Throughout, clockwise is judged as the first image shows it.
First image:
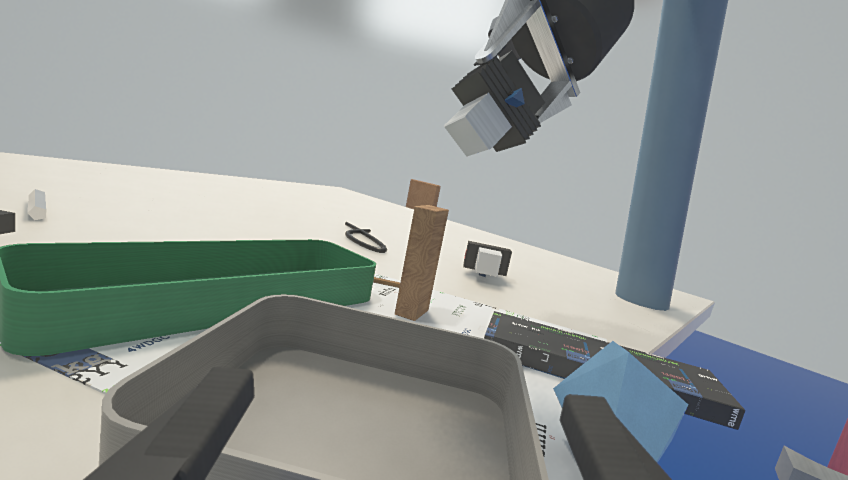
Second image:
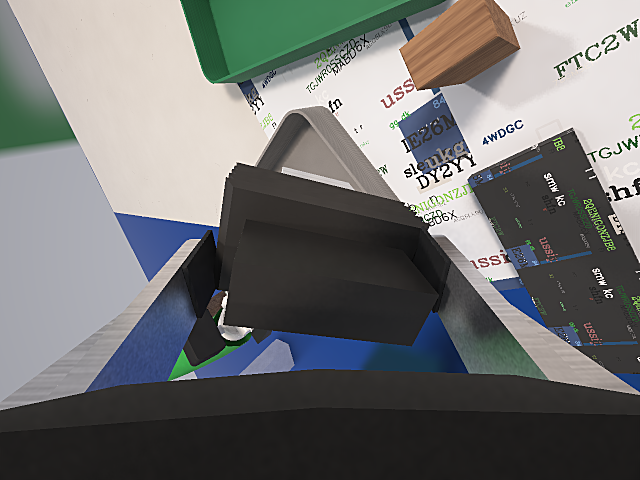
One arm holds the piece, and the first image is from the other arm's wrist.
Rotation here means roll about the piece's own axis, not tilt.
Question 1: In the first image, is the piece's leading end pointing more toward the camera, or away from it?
Toward
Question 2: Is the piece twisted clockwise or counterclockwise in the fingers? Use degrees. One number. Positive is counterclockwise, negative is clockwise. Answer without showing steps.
16
